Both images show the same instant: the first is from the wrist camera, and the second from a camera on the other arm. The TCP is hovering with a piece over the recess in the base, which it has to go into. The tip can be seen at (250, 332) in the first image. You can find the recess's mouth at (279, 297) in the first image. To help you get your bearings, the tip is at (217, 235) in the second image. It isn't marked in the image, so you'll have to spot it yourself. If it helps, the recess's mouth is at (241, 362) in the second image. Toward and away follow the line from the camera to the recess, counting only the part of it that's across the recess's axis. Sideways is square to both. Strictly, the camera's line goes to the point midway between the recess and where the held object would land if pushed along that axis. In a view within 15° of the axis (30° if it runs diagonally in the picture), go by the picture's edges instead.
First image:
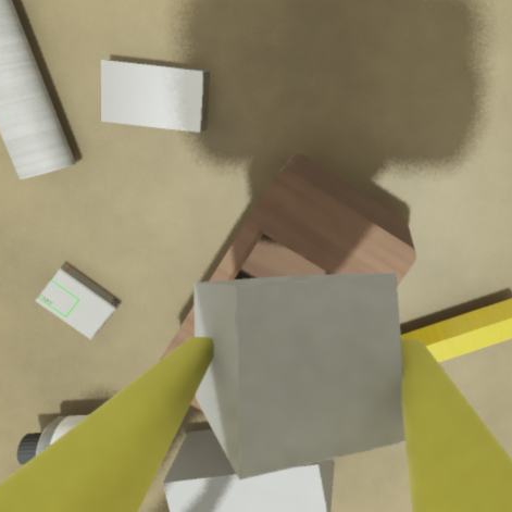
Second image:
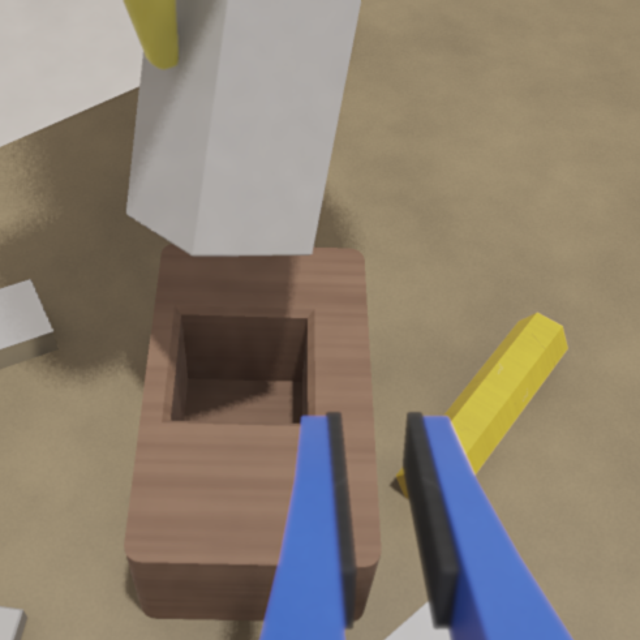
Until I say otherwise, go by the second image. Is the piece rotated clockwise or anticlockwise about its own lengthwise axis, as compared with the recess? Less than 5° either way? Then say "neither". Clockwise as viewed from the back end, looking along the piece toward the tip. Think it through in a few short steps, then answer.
Across its tip, its midline runs from (157, 234) to (273, 235)
Matched to the recess, that would run from (149, 223) to (284, 246)
So it's rolled about 32° anticlockwise
Answer: anticlockwise
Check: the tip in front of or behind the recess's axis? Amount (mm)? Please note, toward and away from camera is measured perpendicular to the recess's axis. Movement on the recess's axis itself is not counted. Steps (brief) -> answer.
The second image: tip at (217, 235), recess at (241, 362)
The first image: tip at (250, 332), recess at (279, 297)
Let g be the gap along the axis, d the offset away from the second image's camera, and s the offset to the right in the second image
s ≈ -5.2 mm
In the second image it looks 31.5 mm out along the axis: 0.6 g + 0.8 d + 0.01 s = 31.5
In the first image it looks 12.9 mm out along the axis: 0.44 g - 0.89 d + 0.12 s = 12.9
Solving: g = 43.9 mm, d = 6.5 mm
Answer: behind, 6.5 mm
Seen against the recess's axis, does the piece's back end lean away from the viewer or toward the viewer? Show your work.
If it were straight, the piece would be seen about 45° from end-on
It's seen about 76° from end-on
Its back end leans 76 - 45 = 31° away from the viewer, so its tip points toward the viewer
Answer: away
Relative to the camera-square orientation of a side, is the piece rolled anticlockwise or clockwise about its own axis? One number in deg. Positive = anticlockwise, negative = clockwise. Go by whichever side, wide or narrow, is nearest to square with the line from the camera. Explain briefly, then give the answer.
Across its tip, its midline runs from (157, 234) to (273, 235)
Square to the camera, that would run from (149, 223) to (284, 246)
So it's rolled about 33° anticlockwise
Answer: 33
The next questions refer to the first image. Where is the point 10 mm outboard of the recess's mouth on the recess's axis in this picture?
(274, 308)
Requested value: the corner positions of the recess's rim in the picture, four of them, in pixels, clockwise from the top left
(262, 235), (344, 284), (294, 357), (214, 310)
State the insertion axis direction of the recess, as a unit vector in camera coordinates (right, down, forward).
[0.00, -0.22, 0.98]
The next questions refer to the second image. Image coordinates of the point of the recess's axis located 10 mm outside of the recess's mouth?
(241, 341)
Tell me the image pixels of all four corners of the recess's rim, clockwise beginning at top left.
(180, 310), (307, 313), (308, 420), (169, 416)
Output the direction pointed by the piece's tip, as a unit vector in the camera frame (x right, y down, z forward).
[-0.18, 0.90, 0.39]
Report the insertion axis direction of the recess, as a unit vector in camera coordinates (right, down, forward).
[-0.03, 0.57, 0.82]
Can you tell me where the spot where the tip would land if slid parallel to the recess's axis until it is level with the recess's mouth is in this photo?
(222, 345)
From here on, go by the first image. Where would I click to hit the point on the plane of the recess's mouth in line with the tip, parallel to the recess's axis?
(274, 278)
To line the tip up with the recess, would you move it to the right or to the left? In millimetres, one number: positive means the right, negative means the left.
4.5
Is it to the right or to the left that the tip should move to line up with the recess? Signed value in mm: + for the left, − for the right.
-4.5
